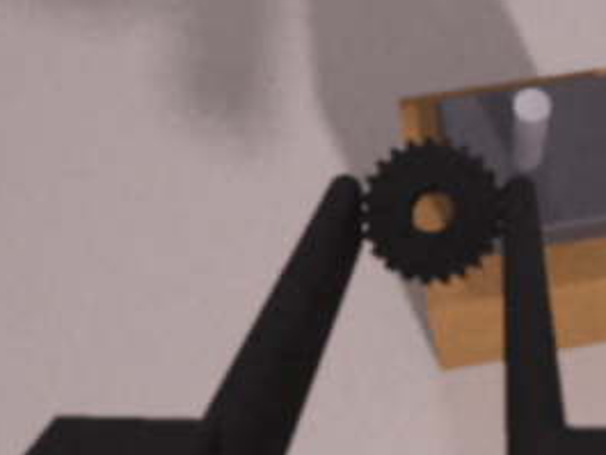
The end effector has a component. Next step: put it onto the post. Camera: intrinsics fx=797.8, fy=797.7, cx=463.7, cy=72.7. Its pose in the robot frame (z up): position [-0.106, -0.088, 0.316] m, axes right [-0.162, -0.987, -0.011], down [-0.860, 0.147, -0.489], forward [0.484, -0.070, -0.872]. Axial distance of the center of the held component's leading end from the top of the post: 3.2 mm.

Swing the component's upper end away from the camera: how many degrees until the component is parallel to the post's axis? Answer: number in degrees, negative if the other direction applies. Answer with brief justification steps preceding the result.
Bottom at (434, 215)
10 mm back along its center line: (431, 209)
If it were straight, that would be at (432, 198)
The difference has a component of 9.8 px toward the camera
At about 4.72 px/mm, that's 9.8 / 4.72 = 2.1 mm
Its upper end leans asin(2.1 / 10) = 12° that way, so its bottom points away from the camera
So: 12
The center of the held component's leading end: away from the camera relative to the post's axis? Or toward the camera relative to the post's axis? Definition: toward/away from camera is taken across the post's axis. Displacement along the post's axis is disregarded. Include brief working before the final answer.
Bottom at (434, 215), post at (532, 105)
Gap along the axis ≈ 3.2 mm
Pushed straight on, it lands at (435, 220)
Its miss has a component of 118.2 px toward the camera
Scale that way ≈ 4.1 px/mm
Offset = 118.2 / 4.1 = 28.8 mm
So: toward
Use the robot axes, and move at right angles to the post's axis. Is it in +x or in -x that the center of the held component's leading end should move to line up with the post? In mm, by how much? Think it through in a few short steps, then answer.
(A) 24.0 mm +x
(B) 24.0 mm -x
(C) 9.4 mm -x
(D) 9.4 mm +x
Move right ≈ 20.9 mm, along [-0.20, -0.98, 0.00]
Move away from the camera ≈ 28.8 mm, along [0.98, -0.20, 0.00]
x: 20.9 × -0.2 + 28.8 × 0.98 = 24.0 mm
So: A
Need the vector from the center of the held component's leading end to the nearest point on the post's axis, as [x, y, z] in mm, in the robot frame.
[24.0, -26.4, 0.0]
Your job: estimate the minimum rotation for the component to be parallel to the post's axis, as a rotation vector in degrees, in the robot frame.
[3, 12, 0]
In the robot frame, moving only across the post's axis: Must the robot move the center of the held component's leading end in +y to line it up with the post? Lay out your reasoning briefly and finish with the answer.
Move right ≈ 20.9 mm, along [-0.20, -0.98, 0.00]
Move away from the camera ≈ 28.8 mm, along [0.98, -0.20, 0.00]
y: 20.9 × -0.98 + 28.8 × -0.2 = -26.2 mm
So: no
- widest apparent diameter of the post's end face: 36 px
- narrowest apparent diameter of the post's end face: 32 px
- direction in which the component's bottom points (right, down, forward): [0.04, 0.30, 0.95]
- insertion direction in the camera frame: [0.01, 0.49, 0.87]
